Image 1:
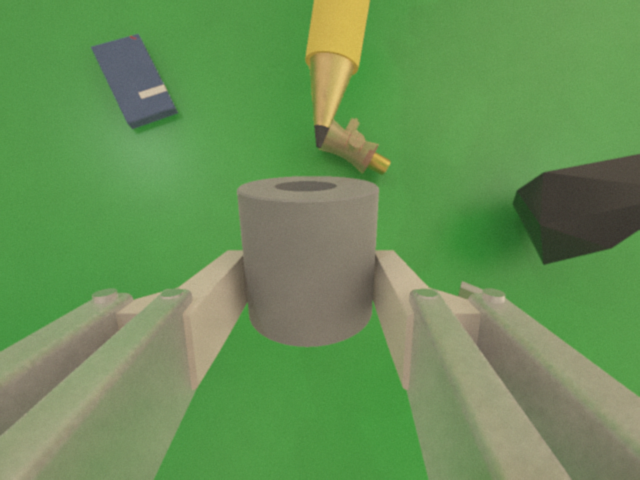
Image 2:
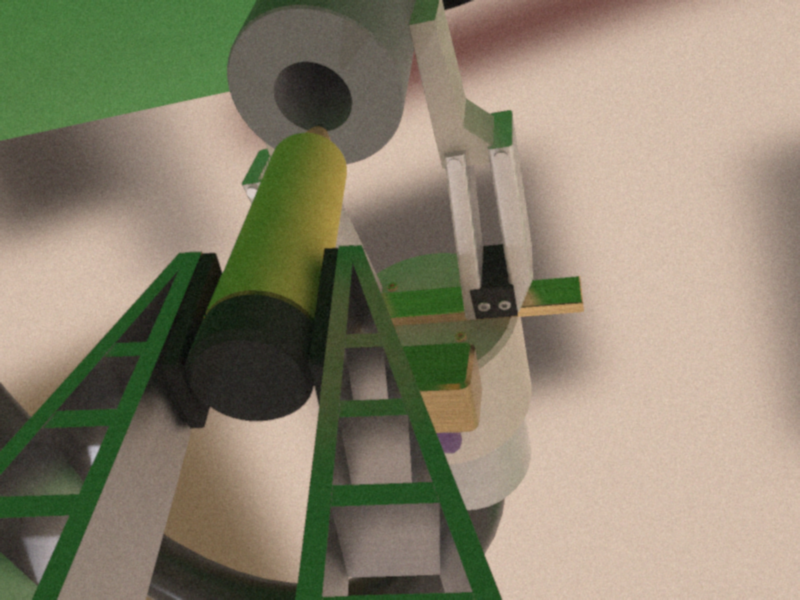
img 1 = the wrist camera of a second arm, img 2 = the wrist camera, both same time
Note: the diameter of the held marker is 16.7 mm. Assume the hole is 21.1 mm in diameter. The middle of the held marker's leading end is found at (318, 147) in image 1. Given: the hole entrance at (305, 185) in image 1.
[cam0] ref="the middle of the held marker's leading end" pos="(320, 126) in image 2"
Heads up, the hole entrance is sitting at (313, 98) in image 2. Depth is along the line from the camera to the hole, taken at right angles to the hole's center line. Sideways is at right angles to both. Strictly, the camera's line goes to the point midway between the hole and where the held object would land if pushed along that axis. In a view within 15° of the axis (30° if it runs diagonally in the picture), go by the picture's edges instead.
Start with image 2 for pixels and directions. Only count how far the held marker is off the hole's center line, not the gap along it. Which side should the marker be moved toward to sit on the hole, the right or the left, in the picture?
left
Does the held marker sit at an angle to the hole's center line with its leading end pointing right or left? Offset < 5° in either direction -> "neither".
neither
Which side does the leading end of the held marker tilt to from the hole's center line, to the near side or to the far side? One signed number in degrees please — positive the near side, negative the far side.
-16
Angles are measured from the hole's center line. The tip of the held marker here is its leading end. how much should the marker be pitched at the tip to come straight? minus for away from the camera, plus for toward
+16°
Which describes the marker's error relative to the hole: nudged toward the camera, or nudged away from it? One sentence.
It's nudged toward the camera.
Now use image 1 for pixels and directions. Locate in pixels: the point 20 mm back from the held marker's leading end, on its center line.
(328, 83)
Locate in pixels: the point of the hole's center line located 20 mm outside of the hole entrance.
(304, 122)
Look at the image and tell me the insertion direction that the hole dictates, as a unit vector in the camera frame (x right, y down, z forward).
[0.00, 0.95, 0.31]
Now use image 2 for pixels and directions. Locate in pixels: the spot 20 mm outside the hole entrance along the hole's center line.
(297, 144)
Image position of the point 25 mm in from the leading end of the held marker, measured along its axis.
(309, 168)
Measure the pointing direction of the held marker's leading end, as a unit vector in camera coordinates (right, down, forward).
[-0.01, -0.59, 0.81]
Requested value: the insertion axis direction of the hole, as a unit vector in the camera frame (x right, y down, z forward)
[0.10, -0.77, 0.63]
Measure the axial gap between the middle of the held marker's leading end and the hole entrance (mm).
12.6
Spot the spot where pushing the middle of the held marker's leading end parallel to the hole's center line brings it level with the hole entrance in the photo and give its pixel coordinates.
(329, 98)
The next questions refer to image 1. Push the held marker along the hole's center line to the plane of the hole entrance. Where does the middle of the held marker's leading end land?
(318, 186)
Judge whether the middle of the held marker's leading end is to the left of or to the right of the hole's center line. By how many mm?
4.4 mm right
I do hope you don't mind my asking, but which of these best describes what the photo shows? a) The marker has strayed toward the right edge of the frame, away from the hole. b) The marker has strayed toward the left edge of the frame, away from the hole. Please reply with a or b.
a
